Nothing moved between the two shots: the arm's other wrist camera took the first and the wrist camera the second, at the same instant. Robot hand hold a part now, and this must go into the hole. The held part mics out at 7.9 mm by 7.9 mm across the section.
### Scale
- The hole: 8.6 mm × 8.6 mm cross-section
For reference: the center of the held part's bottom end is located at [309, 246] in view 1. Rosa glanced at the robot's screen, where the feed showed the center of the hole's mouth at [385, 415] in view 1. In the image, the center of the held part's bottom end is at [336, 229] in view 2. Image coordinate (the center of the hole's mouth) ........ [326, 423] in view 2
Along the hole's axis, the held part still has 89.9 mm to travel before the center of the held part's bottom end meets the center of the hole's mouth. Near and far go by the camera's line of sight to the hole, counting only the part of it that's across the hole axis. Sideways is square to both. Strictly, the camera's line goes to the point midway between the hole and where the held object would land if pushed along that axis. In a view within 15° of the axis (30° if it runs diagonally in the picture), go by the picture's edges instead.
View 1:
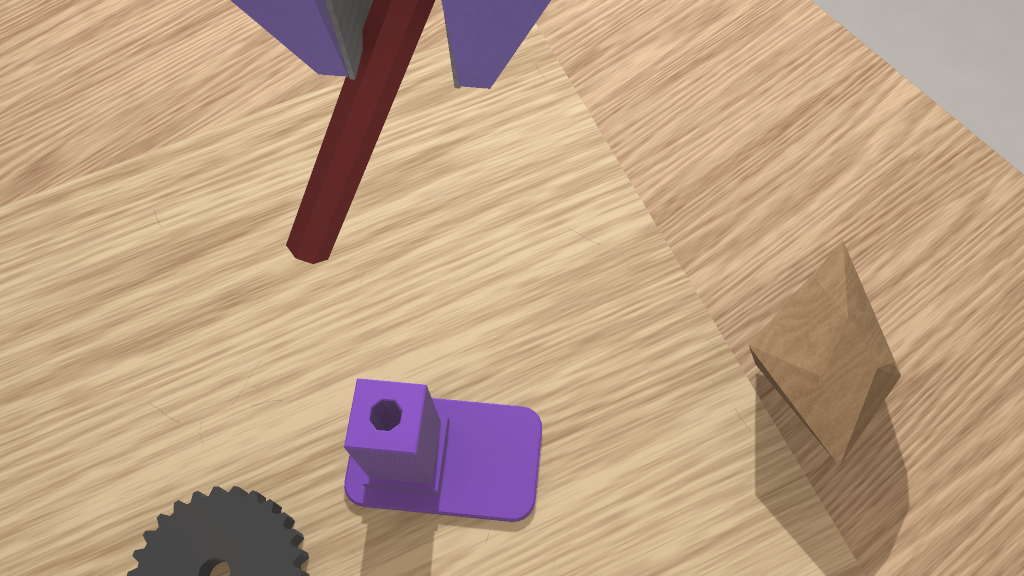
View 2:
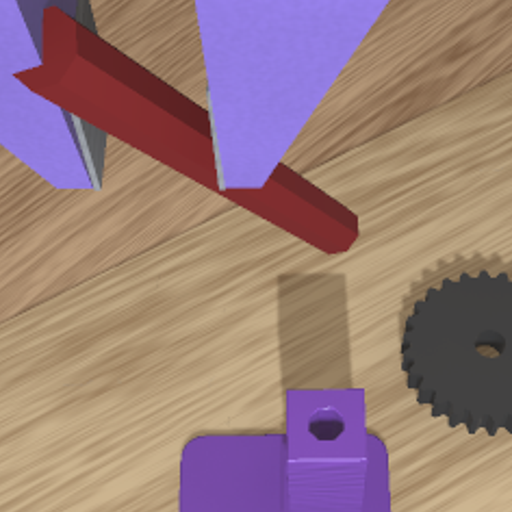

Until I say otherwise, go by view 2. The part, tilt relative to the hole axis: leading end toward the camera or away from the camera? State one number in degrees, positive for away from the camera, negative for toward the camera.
22

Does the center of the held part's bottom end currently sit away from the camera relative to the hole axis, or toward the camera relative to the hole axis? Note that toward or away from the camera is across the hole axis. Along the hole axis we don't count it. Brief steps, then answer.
View 2: leading end at [336, 229], hole at [326, 423]
View 1: leading end at [309, 246], hole at [385, 415]
Let g be the gap along the axis, d the offset away from view 2's camera, and s the offset to the right in view 2
s ≈ 0.7 mm
In view 2 it looks 32.5 mm out along the axis: 0.42 g + 0.91 d = 32.5
In view 1 it looks 33.9 mm out along the axis: 0.33 g - 0.71 d + 0.62 s = 33.9
Solving: g = 89.4 mm, d = -5.6 mm
So: Toward

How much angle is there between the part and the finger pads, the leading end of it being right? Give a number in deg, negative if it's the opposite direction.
23

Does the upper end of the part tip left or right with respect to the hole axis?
Left

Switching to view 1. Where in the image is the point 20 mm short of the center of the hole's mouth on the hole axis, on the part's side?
[372, 393]

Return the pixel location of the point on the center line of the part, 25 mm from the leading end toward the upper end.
[347, 147]

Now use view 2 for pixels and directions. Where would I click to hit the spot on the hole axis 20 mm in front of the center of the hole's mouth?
[327, 387]

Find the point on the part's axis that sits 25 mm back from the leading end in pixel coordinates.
[271, 190]

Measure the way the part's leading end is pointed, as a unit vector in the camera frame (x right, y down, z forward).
[0.42, 0.05, 0.91]

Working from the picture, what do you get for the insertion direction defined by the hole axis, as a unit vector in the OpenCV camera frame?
[0.02, 0.42, 0.91]

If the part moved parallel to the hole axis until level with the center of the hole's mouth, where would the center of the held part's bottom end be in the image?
[328, 445]

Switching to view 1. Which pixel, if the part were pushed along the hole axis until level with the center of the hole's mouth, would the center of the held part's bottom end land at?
[387, 394]

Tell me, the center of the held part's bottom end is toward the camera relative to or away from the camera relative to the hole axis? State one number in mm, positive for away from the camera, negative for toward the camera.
4.9

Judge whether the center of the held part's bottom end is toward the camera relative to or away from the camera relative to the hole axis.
Away
